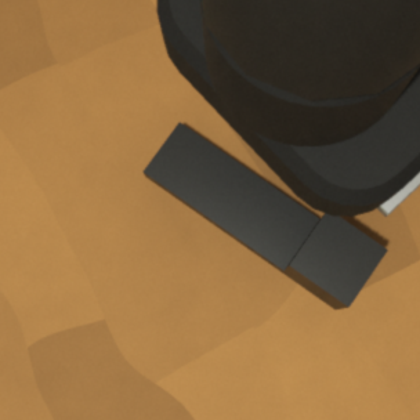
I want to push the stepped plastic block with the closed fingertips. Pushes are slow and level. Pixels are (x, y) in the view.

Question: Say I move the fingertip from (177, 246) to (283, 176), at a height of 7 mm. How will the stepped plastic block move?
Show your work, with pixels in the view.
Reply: In the view, it goes mostly right.
The center of mass is at (286, 233).
The push's line passes above the center of mass.
Pushing right, above the center of mass, turns it clockwise.
Answer: It slides, and turns clockwise by about 45° (seen from above).
